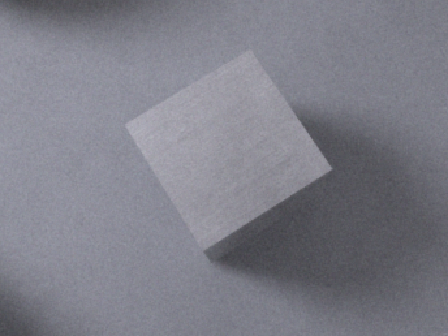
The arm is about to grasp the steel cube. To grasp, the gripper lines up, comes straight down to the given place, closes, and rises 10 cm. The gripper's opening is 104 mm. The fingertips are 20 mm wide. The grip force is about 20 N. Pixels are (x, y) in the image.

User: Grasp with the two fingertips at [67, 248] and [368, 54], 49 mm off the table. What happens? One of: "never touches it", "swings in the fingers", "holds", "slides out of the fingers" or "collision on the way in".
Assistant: never touches it
